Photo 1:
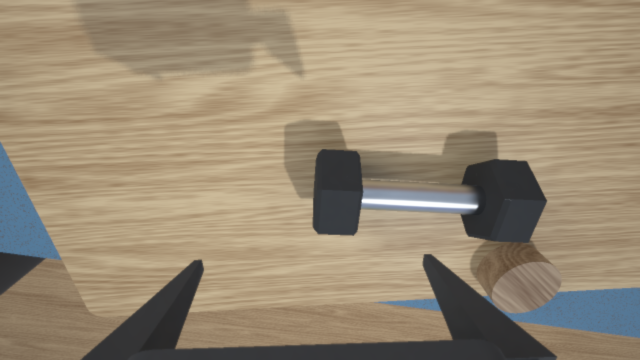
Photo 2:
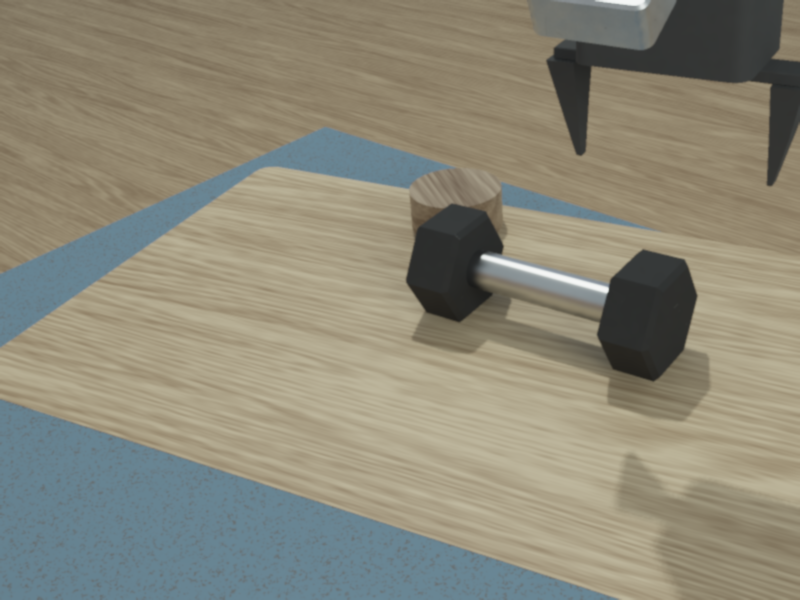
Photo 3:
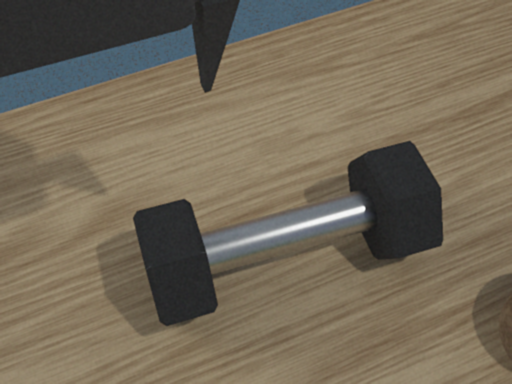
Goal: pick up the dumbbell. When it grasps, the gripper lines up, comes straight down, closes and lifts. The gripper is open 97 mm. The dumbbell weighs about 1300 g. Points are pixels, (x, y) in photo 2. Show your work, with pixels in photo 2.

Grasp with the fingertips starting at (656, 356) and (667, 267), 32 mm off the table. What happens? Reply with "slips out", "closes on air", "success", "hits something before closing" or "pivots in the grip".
Way in: clear.
The fingers overlap it by 30 mm from their tips.
They meet a corner or a slope.
That's too steep for friction to hold.
Answer: slips out
